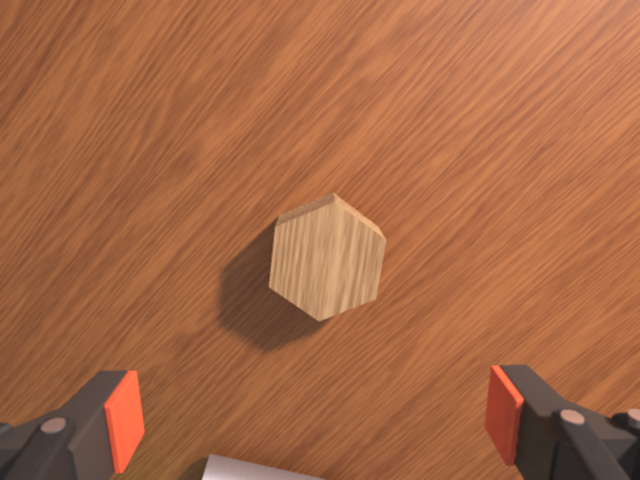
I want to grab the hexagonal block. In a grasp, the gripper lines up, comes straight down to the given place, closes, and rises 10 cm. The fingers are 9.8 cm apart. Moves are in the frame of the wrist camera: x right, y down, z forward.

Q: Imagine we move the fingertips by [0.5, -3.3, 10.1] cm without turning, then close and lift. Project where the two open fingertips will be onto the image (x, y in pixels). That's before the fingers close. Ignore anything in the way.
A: [230, 265] and [421, 263]

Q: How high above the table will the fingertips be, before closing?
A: 1.6 cm

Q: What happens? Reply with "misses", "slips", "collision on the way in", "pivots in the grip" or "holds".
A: holds
